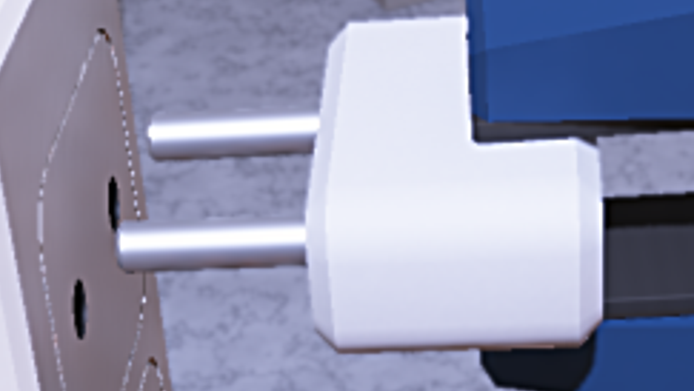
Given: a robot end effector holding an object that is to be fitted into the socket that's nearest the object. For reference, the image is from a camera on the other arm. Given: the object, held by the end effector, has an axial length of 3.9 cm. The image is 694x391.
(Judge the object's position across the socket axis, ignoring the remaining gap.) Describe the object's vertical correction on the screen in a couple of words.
Move it down
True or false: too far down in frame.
False
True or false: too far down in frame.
False
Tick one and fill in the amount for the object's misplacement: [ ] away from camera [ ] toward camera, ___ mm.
Toward camera, 3.4 mm
